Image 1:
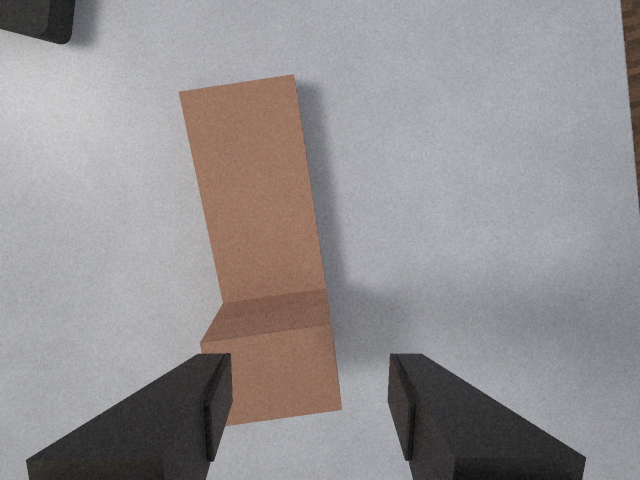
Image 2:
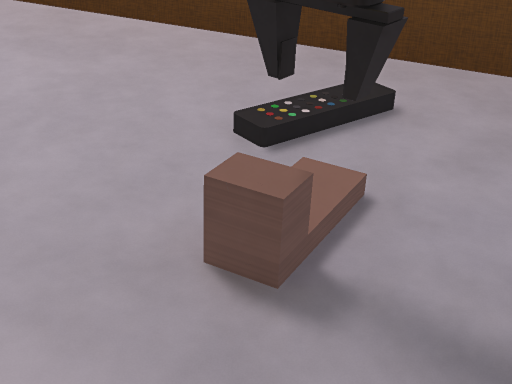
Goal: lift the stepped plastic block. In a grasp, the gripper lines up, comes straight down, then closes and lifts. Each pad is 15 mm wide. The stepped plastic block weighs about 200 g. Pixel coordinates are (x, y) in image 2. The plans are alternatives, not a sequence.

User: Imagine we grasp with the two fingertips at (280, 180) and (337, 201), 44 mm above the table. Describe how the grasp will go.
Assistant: A finger catches its edge, and pushes it aside.

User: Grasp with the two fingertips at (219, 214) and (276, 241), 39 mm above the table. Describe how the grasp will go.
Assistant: A finger hits the stepped plastic block on the way in.
